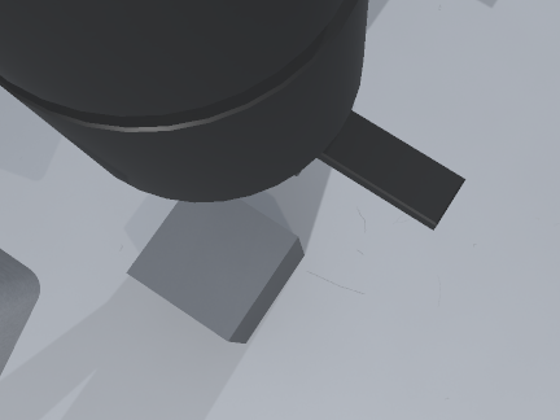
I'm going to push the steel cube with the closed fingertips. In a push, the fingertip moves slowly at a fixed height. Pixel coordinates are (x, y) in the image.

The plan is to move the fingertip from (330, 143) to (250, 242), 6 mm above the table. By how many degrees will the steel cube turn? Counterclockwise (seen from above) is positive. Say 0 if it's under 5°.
0
